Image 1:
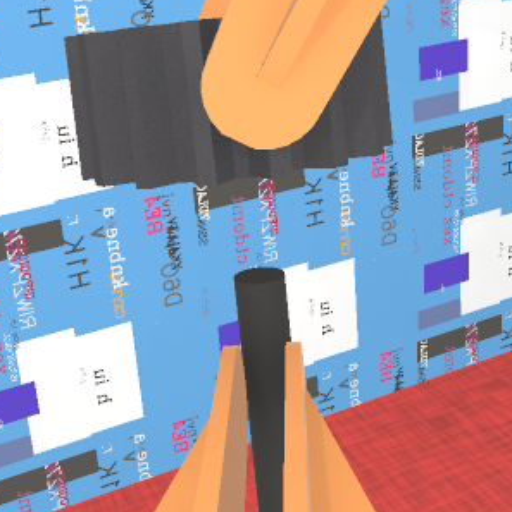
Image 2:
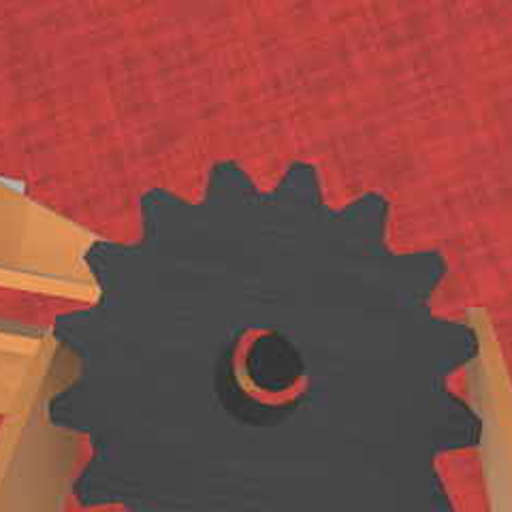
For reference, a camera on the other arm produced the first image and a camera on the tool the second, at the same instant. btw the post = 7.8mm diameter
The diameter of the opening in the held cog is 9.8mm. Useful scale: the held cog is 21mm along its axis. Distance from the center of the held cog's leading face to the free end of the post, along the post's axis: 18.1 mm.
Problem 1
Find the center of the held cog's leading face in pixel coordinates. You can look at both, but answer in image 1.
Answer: [236, 157]

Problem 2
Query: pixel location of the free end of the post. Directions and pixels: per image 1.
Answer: [259, 275]

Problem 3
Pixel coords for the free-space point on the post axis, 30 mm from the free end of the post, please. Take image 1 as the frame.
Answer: [239, 79]

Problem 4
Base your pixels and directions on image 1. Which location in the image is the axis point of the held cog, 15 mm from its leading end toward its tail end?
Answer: [225, 58]

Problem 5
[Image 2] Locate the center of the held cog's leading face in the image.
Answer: [273, 362]

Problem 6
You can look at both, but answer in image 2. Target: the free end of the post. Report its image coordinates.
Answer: [272, 362]

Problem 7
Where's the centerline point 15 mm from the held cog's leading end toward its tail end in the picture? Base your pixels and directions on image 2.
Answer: [263, 372]

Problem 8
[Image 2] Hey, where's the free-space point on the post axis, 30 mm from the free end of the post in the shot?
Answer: [241, 383]

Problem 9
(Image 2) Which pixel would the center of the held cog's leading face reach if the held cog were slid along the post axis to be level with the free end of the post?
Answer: [288, 352]

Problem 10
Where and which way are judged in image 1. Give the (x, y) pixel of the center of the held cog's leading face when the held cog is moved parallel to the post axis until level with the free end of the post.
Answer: [248, 272]

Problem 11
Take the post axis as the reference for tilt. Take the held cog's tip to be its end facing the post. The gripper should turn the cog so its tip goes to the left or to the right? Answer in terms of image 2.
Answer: So the tip goes to the right.

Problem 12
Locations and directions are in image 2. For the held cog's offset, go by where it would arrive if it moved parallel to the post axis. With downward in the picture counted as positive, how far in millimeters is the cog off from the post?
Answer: -1 mm

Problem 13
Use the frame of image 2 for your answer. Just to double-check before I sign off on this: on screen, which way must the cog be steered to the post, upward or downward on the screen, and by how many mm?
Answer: Downward, 1 mm

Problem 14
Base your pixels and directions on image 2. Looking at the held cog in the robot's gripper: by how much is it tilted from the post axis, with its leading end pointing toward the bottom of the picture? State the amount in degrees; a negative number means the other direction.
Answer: 0

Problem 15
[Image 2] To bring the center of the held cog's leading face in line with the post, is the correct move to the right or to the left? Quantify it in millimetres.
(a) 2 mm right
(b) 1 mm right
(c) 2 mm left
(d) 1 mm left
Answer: c

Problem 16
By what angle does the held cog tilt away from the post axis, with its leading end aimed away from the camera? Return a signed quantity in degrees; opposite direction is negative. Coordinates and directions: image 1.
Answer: -3

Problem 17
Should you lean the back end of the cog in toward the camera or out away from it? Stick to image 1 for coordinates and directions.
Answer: toward
